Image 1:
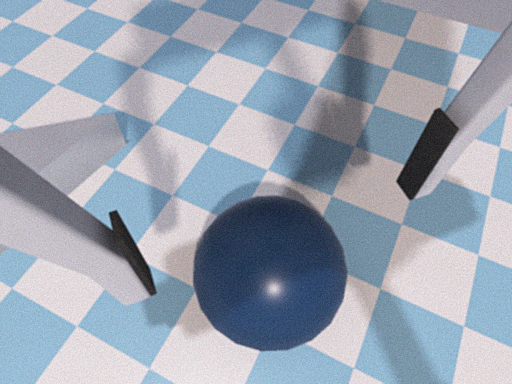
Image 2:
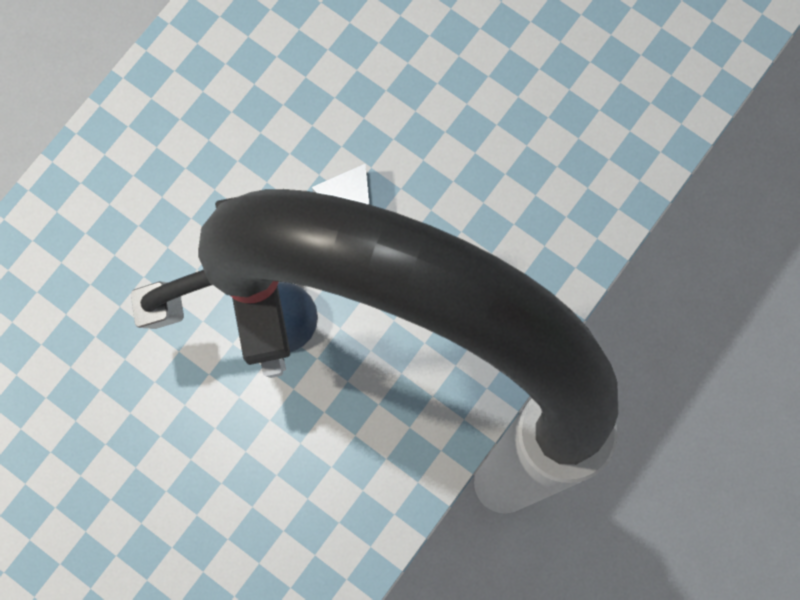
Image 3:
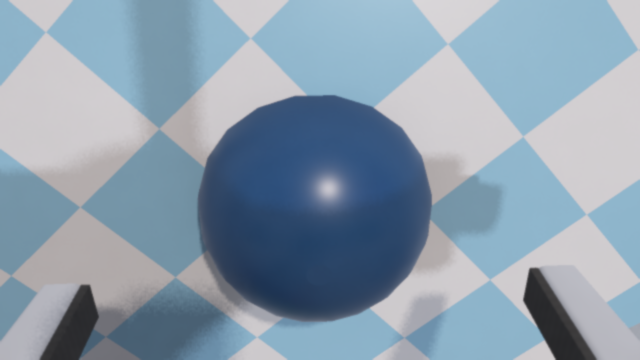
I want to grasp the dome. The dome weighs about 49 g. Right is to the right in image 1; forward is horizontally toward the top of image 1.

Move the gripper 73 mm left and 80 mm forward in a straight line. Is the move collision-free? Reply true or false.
true
